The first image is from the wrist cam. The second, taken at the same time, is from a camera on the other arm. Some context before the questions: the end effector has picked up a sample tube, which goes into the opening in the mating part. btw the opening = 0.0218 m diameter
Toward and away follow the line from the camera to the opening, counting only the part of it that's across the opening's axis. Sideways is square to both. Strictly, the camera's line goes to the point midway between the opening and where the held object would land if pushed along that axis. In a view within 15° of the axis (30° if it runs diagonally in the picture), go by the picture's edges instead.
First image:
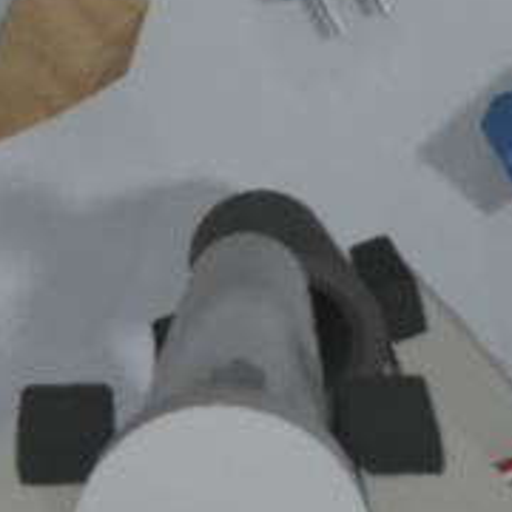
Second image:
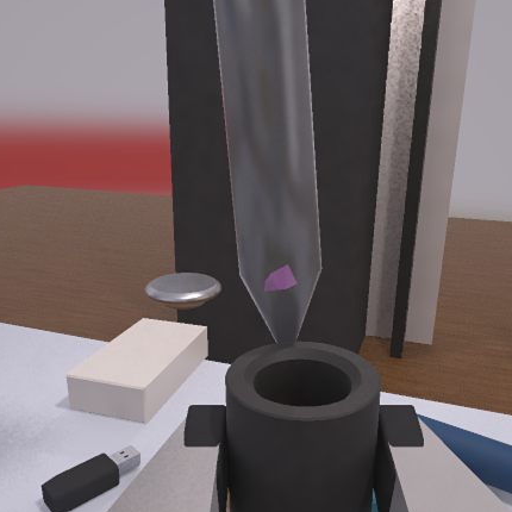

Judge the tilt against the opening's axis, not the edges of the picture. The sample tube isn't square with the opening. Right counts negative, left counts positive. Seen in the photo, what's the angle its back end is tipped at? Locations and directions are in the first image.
4°

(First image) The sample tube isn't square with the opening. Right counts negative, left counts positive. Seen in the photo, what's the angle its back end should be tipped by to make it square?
-4°

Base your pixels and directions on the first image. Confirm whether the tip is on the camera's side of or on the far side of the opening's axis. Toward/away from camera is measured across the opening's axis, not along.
Camera's side

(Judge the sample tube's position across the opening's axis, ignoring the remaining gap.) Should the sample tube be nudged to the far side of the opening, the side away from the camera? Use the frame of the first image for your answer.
Yes

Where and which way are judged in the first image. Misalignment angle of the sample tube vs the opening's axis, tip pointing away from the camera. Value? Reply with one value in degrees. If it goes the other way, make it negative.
6

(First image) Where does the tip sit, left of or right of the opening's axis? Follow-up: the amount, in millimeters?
Left, 3.0 mm

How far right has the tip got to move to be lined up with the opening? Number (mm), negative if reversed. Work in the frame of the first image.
3.0
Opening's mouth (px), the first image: (295, 346)
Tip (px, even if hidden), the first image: (249, 273)
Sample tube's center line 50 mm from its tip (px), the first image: (243, 340)
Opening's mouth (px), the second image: (302, 374)
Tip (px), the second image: (286, 341)
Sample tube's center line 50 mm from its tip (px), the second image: (269, 134)
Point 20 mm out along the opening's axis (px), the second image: (304, 288)
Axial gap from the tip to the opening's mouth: 0.5 mm
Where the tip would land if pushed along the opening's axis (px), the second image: (286, 342)
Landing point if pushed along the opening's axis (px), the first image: (249, 272)

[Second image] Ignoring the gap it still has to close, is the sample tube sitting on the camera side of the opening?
No

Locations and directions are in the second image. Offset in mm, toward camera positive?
-15.6 mm
